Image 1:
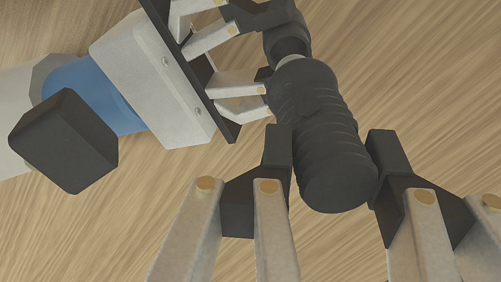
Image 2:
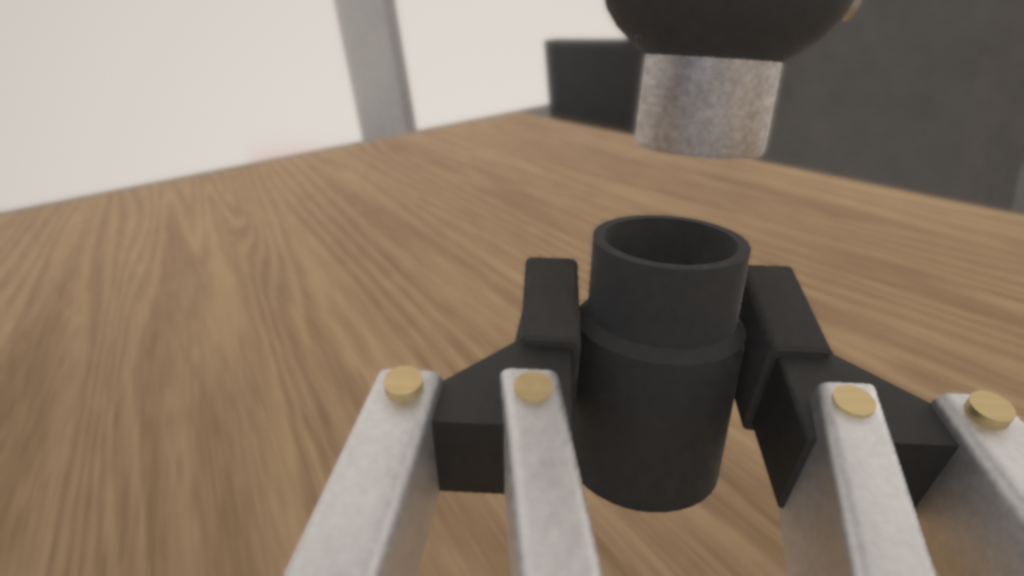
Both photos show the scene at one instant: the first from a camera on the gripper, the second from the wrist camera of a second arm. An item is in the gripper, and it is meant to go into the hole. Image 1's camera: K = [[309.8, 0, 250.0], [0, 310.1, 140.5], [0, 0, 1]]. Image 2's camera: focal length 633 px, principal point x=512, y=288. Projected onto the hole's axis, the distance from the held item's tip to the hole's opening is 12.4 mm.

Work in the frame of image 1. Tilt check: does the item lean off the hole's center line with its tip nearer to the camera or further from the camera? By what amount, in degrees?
nearer, 1.5 degrees
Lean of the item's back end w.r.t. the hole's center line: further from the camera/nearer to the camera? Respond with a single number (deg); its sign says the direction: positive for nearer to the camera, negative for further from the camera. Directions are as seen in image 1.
-1.5
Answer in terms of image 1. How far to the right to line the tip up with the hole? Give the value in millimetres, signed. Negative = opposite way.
0
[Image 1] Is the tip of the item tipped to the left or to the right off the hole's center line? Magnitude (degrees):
left, 5.1 degrees
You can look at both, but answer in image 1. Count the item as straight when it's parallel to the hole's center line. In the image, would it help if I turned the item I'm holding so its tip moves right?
Yes
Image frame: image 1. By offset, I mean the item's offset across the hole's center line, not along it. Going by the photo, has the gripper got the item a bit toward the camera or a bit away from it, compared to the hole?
A bit away from the camera, 2 mm.
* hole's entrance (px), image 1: x=289, y=55
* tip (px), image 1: x=292, y=70
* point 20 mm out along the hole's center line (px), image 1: x=292, y=75
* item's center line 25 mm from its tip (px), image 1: x=305, y=101
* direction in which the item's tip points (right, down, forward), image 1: [-0.08, -0.64, 0.77]
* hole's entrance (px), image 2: x=670, y=239
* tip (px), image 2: x=697, y=149
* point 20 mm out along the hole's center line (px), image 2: x=689, y=88
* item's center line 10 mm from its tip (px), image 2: x=710, y=67
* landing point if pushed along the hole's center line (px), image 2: x=684, y=239
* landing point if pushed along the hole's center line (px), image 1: x=290, y=58
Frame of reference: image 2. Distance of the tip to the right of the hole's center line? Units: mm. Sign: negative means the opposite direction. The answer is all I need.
+2
